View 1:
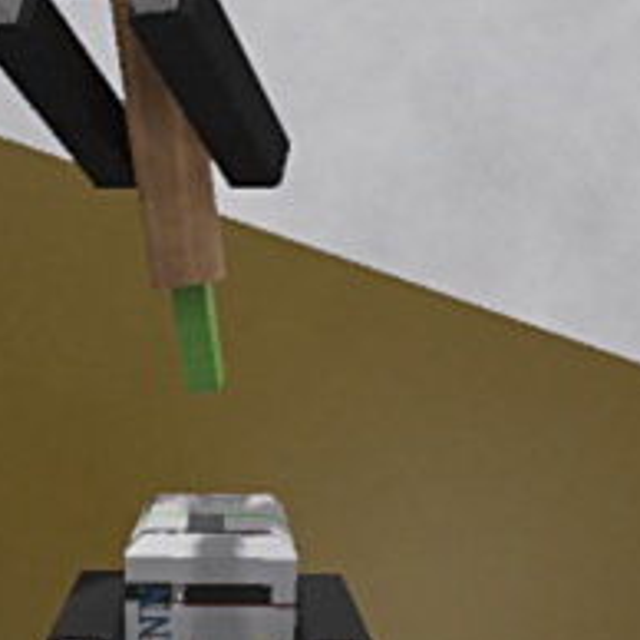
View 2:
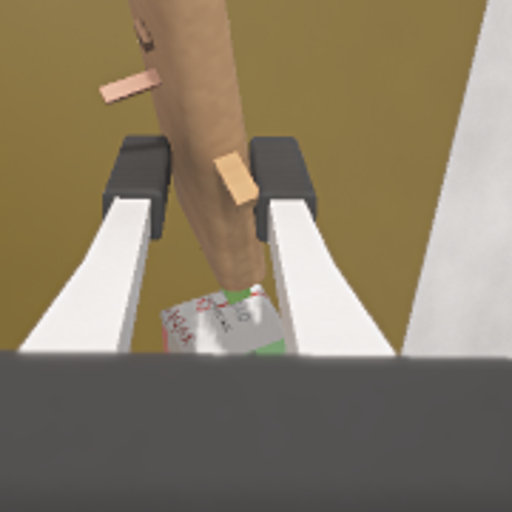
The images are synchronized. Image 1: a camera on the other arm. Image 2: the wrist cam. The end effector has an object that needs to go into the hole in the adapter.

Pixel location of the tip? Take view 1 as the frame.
(205, 387)
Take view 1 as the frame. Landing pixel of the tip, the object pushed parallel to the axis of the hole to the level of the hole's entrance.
(204, 506)
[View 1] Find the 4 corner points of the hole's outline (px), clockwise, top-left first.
(188, 512), (224, 513), (224, 531), (185, 530)
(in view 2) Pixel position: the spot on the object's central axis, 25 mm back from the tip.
(212, 196)
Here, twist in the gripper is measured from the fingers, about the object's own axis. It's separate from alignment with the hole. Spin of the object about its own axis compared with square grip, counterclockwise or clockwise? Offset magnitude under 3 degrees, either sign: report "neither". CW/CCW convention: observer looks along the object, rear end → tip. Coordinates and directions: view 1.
Counterclockwise
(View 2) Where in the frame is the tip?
(229, 277)
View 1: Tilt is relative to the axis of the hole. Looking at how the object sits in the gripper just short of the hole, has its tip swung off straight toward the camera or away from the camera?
Its tip has swung 2° away from the camera.
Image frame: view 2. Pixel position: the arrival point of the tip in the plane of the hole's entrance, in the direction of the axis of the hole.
(228, 334)
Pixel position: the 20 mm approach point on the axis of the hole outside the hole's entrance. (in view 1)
(207, 378)
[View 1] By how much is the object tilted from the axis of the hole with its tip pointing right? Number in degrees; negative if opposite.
9
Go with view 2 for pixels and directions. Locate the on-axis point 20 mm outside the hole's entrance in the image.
(260, 316)
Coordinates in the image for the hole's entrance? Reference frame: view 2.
(257, 379)
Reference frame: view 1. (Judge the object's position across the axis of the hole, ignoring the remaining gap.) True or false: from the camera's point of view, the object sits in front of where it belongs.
False
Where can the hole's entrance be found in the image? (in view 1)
(205, 521)
